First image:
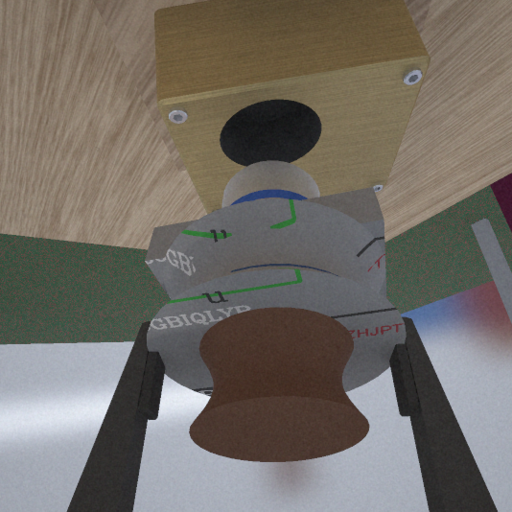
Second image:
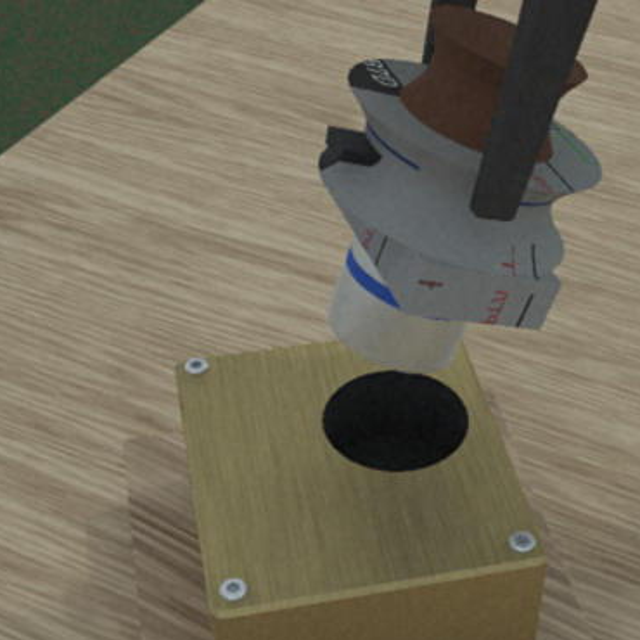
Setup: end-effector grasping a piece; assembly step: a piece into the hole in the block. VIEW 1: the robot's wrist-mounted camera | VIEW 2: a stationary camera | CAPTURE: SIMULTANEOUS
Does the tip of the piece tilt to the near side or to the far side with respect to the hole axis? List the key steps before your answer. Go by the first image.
If it were straight, the piece would be seen about 60° from end-on
It's seen about 39° from end-on
Its back end leans 60 - 39 = 21° to the near side, so its tip points to the far side
So: Far side

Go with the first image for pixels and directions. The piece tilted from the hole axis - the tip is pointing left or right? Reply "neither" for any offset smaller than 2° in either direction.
Right
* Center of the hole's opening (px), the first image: (271, 137)
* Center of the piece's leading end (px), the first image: (271, 199)
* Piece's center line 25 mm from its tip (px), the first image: (273, 255)
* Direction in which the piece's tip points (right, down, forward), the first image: [-0.02, -0.70, 0.71]
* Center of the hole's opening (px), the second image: (395, 418)
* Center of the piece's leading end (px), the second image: (389, 335)
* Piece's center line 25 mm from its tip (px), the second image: (427, 244)
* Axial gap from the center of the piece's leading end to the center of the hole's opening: 24.1 mm
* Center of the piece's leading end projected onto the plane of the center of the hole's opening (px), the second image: (388, 409)
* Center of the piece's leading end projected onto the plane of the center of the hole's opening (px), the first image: (261, 141)
